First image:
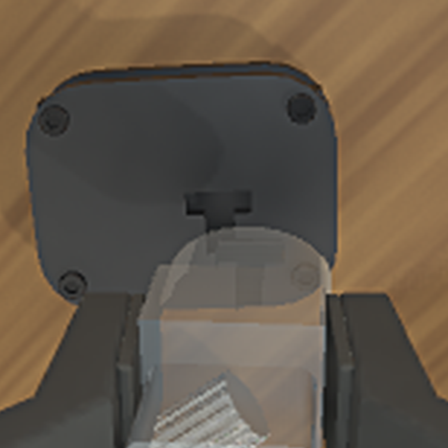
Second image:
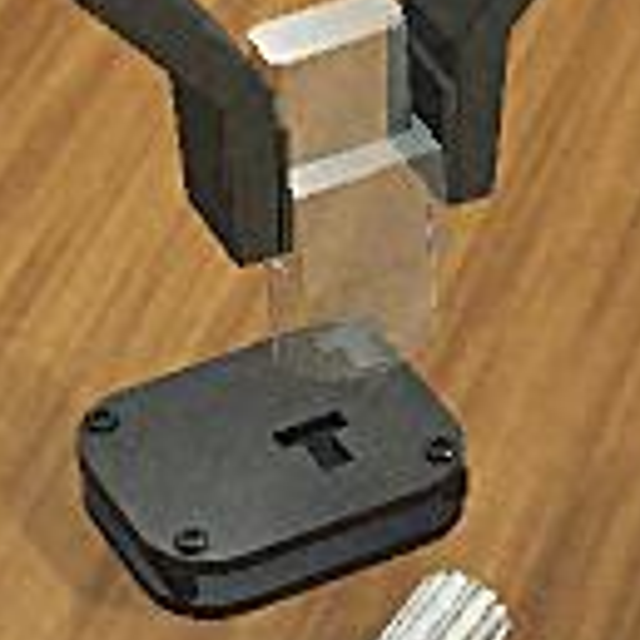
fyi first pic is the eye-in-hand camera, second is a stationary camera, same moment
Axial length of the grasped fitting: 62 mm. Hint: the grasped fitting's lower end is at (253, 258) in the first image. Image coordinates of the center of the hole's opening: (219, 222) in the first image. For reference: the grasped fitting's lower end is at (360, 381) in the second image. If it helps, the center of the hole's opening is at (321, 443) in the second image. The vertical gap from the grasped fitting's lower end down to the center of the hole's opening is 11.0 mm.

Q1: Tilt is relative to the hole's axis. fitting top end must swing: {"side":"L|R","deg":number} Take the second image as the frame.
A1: {"side":"R","deg":3}
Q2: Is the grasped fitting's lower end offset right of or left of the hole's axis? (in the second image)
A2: Right
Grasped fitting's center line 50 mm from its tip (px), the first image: (227, 423)
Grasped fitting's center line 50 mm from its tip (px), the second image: (333, 97)
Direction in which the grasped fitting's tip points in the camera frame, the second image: [0.02, 0.68, 0.74]
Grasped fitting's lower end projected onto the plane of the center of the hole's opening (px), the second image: (362, 439)
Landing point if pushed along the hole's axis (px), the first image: (253, 233)
